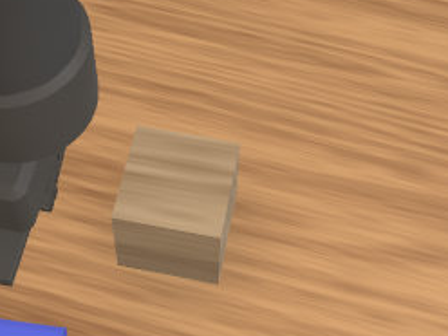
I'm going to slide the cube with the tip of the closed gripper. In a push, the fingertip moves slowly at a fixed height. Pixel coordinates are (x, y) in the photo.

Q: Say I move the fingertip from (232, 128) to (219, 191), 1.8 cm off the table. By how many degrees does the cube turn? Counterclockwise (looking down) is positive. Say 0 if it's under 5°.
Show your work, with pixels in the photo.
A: In the photo, it goes mostly down.
The center of mass is at (177, 205). Projected to the push's height, it's at (178, 211).
The push's line passes right of the center of mass.
Pushing down, right of the center of mass, turns it clockwise.
Answer: -23
